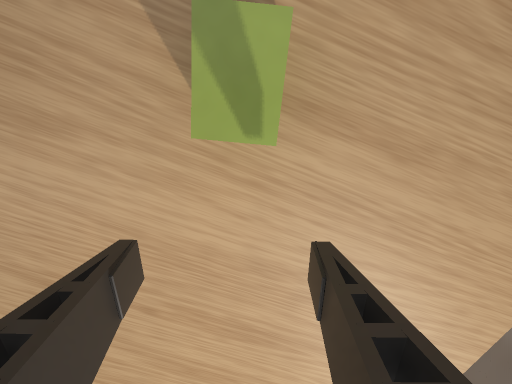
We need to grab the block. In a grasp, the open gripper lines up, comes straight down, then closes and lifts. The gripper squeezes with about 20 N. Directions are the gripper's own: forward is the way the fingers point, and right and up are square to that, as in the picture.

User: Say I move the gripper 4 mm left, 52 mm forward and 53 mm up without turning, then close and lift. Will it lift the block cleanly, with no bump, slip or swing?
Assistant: Yes.
